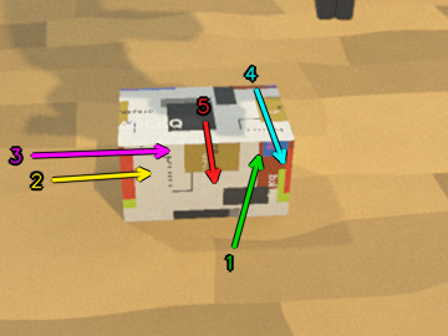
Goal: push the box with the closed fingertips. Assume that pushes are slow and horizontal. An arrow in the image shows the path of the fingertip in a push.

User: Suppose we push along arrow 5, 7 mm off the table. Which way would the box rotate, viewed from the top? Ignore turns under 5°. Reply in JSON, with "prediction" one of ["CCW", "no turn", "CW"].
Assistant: {"prediction": "CW"}
